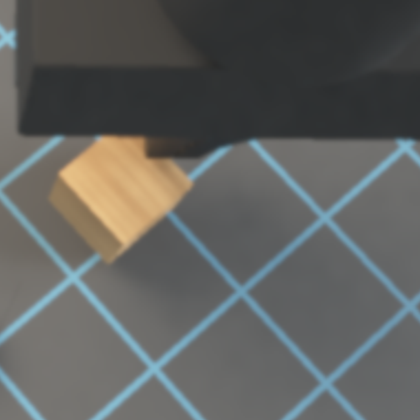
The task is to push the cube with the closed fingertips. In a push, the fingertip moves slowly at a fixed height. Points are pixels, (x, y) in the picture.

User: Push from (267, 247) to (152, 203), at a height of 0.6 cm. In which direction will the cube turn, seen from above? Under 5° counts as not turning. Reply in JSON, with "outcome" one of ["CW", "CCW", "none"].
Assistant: {"outcome": "CCW"}
